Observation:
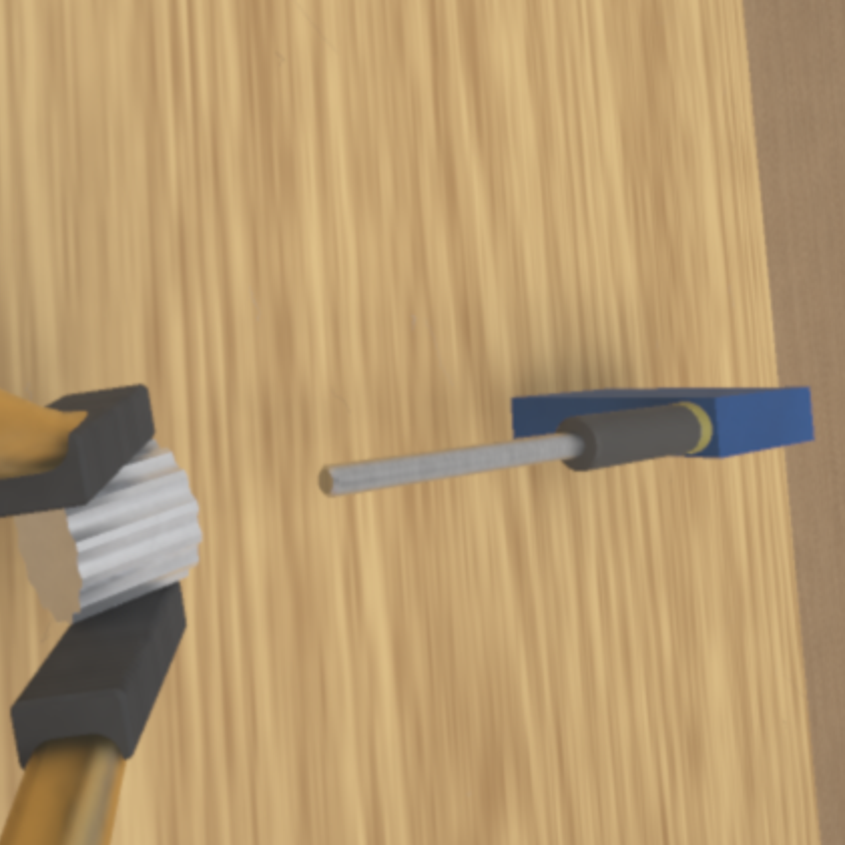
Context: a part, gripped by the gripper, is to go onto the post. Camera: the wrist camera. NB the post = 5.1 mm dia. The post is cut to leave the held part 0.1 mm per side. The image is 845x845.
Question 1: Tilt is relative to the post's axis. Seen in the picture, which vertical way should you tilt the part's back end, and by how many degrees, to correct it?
Up, 9°
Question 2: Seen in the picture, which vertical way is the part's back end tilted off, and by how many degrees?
Down, 9°
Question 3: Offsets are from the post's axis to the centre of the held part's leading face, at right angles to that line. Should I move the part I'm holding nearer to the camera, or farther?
I should move it farther.
